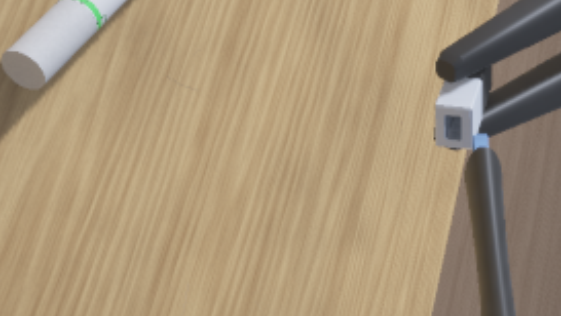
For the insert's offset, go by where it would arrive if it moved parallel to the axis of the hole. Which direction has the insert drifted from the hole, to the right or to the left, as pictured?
It has drifted to the right.
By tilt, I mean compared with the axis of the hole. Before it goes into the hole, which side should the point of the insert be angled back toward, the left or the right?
It should be angled back toward the right.
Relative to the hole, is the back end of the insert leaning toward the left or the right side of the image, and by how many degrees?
Toward the right side, 14 degrees
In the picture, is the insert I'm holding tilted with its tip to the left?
Yes
